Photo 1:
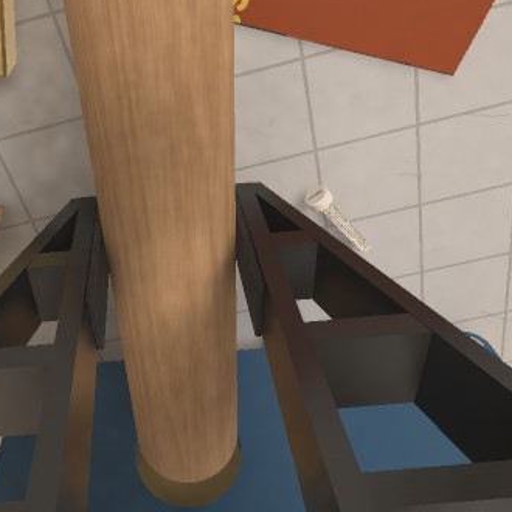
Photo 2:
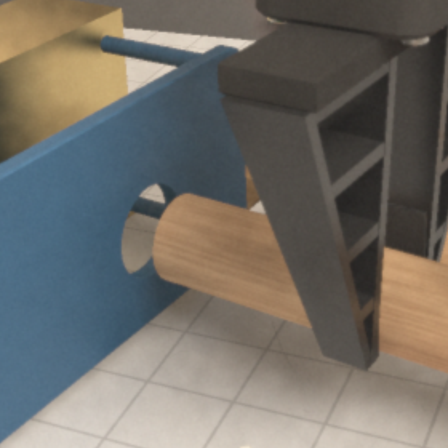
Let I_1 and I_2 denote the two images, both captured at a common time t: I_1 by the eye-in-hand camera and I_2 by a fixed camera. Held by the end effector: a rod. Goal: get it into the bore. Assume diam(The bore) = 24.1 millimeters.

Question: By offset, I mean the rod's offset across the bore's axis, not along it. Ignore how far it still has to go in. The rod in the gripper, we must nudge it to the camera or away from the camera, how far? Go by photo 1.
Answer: Away from the camera, 0.9 mm.

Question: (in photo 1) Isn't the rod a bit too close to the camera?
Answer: Yes

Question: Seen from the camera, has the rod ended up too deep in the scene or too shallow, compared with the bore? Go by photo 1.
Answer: Too shallow
